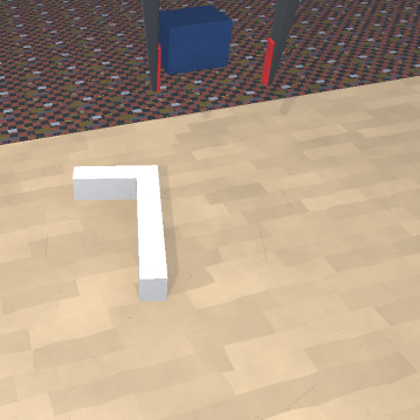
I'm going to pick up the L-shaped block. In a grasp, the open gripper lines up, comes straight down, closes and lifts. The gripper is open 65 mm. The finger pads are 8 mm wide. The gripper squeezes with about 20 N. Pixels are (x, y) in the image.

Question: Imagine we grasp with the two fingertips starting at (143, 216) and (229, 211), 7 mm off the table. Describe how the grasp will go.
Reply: A finger hits the L-shaped block on the way in.
